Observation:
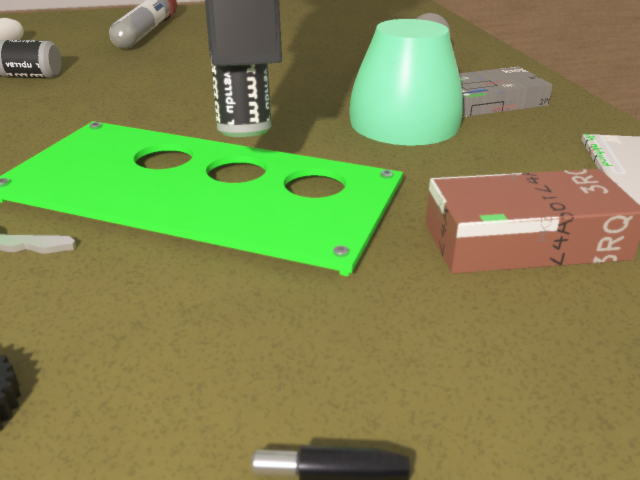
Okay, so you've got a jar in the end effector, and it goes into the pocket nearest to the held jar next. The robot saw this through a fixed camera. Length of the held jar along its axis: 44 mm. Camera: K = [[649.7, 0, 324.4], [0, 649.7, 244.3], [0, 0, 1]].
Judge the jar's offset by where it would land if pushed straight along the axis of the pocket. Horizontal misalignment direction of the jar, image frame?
right

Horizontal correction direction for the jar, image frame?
left

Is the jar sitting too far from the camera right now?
No

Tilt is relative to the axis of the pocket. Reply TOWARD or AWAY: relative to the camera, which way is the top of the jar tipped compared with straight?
AWAY
